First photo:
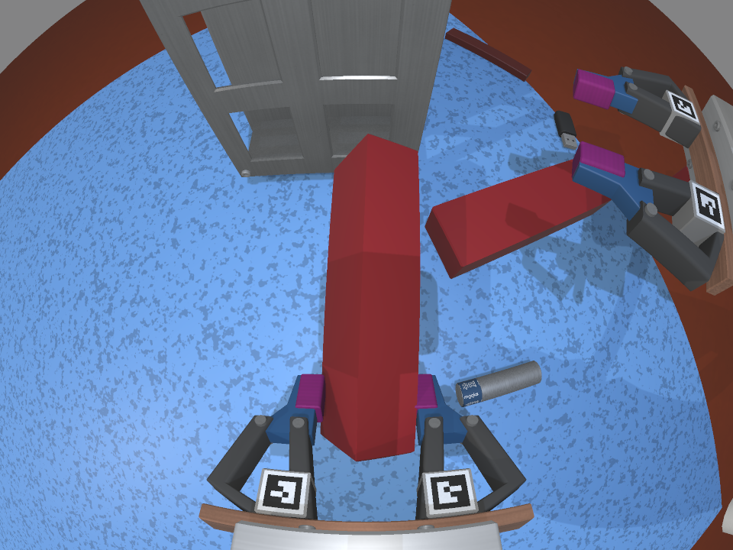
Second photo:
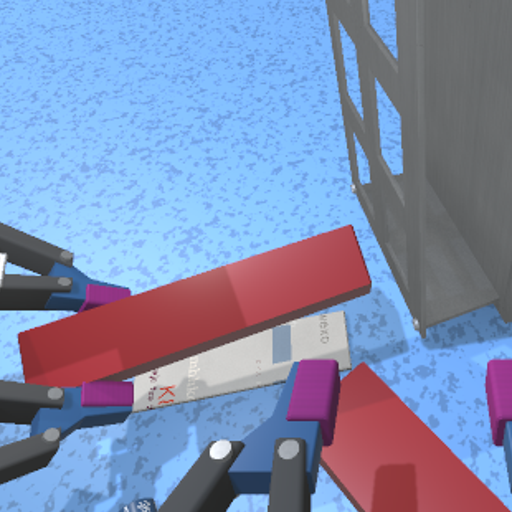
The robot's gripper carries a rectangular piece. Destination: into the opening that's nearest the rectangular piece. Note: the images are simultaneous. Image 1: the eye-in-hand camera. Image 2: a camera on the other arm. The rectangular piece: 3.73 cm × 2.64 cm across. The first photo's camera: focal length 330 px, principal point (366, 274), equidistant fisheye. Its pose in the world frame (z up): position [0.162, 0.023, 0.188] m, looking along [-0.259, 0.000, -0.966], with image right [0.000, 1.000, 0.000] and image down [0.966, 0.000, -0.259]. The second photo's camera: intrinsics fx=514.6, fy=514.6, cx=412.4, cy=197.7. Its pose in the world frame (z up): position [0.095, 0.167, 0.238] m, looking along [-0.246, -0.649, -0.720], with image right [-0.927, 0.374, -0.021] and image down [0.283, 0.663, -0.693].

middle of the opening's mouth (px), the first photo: (359, 133)
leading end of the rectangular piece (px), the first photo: (373, 159)
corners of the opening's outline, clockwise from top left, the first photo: (325, 106), (392, 105), (387, 156), (332, 156)
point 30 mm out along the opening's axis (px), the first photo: (359, 181)
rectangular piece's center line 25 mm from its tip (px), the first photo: (372, 205)
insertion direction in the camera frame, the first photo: [0.00, -0.97, 0.26]
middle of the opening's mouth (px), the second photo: (394, 238)
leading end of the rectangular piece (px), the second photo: (362, 260)
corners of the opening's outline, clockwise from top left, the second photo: (379, 184), (405, 233), (407, 290), (385, 243)
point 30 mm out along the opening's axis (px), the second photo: (332, 258)
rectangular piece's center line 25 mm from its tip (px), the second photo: (308, 278)
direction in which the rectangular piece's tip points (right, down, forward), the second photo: [0.94, -0.30, 0.17]
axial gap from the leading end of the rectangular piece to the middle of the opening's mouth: 18 mm
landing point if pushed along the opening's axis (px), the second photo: (399, 248)
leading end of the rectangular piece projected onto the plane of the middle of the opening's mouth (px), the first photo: (373, 131)

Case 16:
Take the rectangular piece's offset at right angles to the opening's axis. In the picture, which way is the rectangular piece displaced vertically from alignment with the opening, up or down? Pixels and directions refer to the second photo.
Down

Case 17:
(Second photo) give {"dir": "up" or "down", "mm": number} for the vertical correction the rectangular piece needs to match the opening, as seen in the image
{"dir": "up", "mm": 5}

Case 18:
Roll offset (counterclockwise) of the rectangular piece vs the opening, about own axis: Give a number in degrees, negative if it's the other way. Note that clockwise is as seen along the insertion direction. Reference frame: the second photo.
-28

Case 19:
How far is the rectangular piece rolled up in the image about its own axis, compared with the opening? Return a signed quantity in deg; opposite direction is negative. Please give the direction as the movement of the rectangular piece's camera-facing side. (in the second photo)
-28

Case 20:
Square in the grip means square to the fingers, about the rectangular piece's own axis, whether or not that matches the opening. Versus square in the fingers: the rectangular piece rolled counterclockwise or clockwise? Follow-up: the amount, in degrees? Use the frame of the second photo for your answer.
28 degrees clockwise

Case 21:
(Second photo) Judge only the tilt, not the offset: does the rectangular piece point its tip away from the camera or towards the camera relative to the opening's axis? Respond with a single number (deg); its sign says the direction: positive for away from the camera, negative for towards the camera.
-4

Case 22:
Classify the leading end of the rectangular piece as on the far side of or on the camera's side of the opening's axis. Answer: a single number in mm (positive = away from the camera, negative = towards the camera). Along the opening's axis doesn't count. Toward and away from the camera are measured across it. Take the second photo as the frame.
-5

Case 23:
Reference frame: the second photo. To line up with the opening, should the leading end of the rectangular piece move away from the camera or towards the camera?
away

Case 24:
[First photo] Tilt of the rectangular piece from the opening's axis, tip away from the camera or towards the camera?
towards

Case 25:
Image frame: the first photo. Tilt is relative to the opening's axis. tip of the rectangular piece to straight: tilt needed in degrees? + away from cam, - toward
+4°
